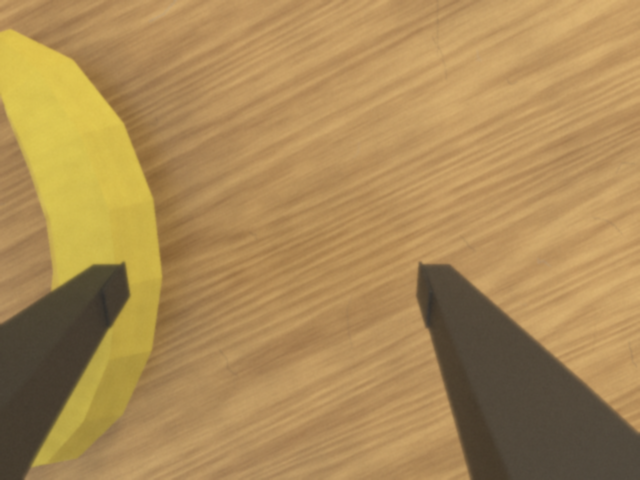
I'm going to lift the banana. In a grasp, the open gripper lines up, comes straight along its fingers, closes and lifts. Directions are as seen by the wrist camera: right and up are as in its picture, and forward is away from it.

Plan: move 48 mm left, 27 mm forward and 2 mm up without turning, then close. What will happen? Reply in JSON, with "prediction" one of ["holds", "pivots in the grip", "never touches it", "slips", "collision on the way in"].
{"prediction": "holds"}

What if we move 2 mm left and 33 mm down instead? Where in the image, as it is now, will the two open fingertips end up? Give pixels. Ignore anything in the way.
[120, 409] and [409, 410]

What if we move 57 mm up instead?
[128, 52] and [417, 51]

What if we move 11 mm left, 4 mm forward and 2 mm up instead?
[90, 271] and [370, 271]

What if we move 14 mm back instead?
[108, 282] and [427, 283]
